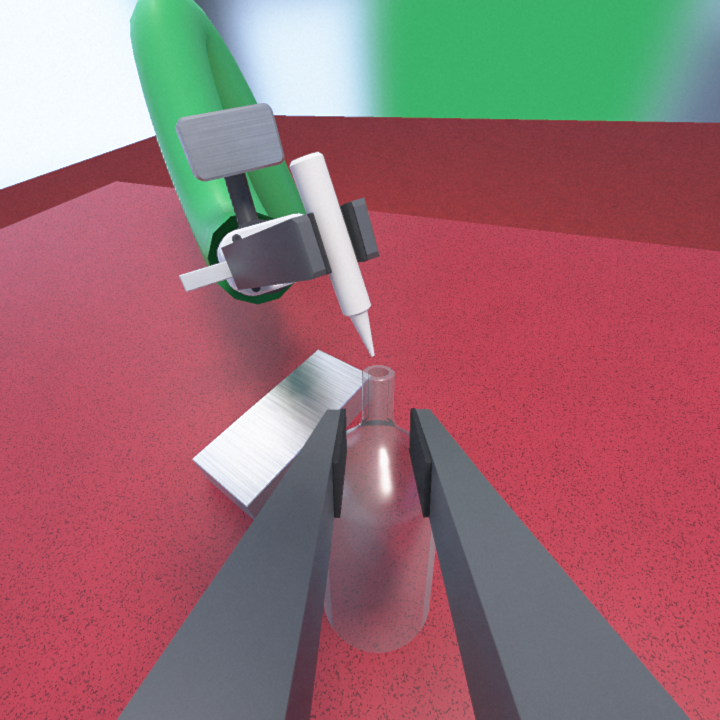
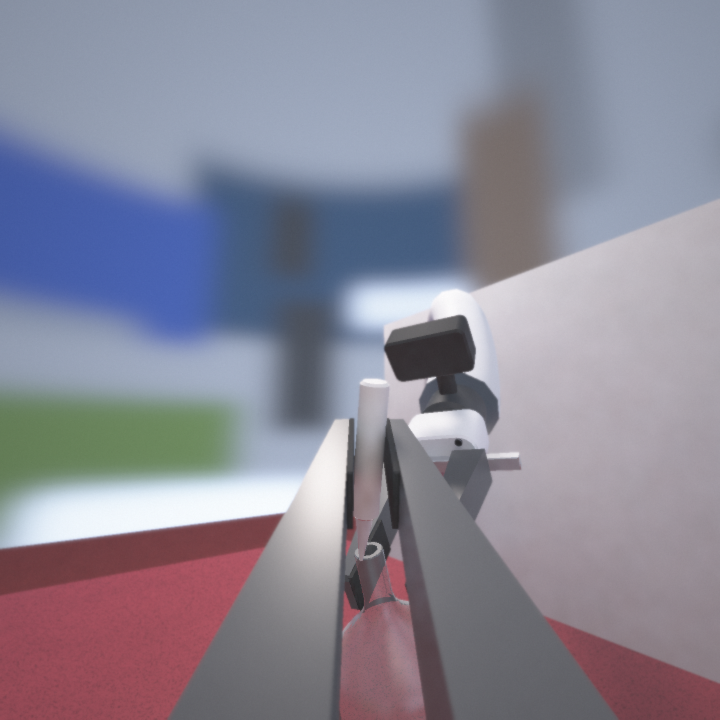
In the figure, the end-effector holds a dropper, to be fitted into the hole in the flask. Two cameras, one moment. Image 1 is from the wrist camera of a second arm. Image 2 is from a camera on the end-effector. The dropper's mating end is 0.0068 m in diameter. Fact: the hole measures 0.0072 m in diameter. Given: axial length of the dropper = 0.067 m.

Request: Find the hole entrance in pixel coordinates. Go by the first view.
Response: [378, 372]
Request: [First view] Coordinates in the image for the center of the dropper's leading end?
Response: [372, 355]
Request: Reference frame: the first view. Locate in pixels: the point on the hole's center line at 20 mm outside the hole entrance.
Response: [378, 317]
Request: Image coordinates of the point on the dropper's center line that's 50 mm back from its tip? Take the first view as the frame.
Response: [325, 216]
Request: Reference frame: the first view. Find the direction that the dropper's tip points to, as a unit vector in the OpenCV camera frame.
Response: [0.30, 0.85, 0.44]
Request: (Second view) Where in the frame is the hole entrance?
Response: [368, 550]
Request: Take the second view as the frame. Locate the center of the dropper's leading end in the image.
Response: [361, 559]
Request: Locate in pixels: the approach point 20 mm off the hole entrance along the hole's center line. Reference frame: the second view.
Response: [357, 500]
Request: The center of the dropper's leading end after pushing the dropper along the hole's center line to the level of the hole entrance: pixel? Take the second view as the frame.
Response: [362, 565]
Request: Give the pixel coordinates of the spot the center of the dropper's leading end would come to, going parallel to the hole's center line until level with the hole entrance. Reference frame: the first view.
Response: [372, 360]
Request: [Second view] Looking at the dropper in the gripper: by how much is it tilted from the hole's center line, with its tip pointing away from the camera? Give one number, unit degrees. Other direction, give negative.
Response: 8
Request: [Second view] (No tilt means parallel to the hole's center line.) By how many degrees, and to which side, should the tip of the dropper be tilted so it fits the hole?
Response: 15° to the right
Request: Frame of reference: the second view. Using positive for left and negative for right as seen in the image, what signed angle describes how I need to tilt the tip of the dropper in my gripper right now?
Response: -15°
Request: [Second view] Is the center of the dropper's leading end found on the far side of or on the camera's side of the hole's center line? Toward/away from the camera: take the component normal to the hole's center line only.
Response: Camera's side
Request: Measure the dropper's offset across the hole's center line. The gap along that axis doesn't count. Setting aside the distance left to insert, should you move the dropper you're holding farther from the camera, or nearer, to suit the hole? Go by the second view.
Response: Farther
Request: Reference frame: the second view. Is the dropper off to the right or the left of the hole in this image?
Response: The left
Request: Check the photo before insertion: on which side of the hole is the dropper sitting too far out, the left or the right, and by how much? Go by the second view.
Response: The left, 3 mm
